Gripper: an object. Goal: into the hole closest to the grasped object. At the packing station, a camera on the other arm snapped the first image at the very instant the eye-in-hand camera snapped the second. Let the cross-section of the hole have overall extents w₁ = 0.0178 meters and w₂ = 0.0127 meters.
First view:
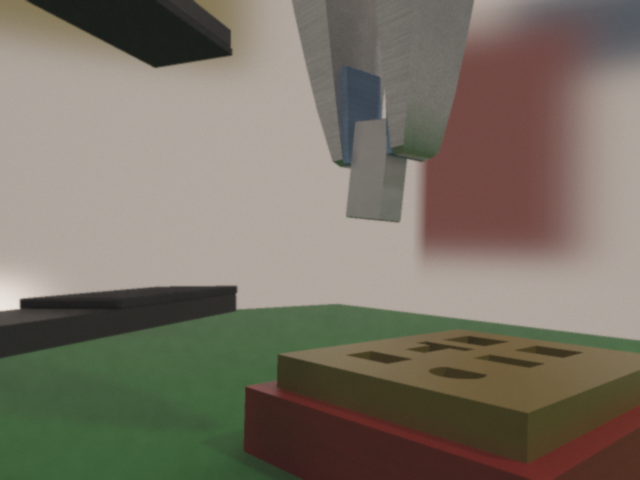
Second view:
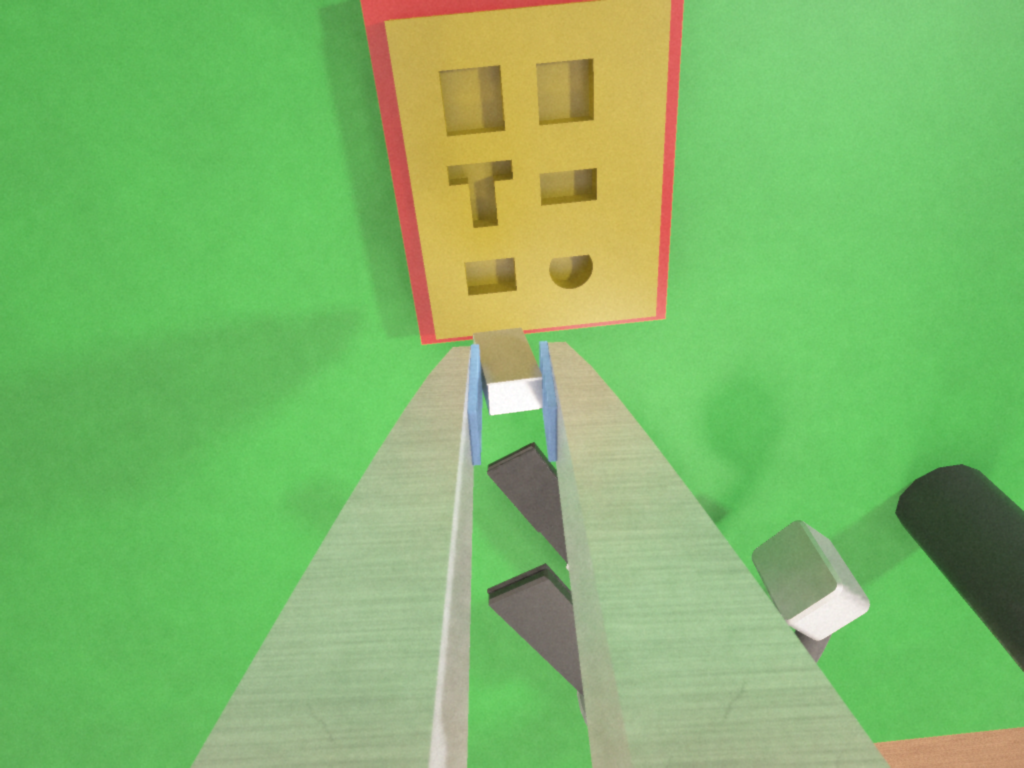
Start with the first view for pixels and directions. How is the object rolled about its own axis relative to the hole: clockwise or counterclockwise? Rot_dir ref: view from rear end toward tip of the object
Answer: clockwise
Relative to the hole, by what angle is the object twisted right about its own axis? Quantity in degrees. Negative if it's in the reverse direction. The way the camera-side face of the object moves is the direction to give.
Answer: -2
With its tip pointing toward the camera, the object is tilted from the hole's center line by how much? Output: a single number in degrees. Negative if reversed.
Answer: -3
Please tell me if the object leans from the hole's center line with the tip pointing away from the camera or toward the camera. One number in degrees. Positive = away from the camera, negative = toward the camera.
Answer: 3
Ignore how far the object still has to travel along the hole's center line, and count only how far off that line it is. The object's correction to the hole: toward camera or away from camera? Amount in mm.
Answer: Away from camera, 2.8 mm.
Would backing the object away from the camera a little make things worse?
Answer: No
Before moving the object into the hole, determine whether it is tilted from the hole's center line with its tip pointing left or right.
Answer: left
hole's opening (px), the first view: x=378, y=357
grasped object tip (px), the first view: x=372, y=220
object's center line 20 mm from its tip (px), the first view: x=379, y=156
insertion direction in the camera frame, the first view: [-0.03, 1.00, -0.02]
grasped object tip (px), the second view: x=497, y=343
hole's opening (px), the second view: x=491, y=276
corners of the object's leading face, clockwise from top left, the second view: x=472, y=332, x=521, y=326, x=522, y=355, x=474, y=360
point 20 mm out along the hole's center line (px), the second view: x=493, y=299
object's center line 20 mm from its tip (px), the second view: x=509, y=376
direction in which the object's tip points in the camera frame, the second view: [-0.17, -0.51, 0.84]
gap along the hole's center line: 43.2 mm
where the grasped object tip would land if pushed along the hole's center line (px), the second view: x=491, y=287
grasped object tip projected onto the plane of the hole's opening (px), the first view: x=369, y=358
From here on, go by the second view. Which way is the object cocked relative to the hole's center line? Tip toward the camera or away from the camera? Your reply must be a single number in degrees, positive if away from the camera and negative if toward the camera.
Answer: 0
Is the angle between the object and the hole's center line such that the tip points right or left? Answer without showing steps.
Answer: left
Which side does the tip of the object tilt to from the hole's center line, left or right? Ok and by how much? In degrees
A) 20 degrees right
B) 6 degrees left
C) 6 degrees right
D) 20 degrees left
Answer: B
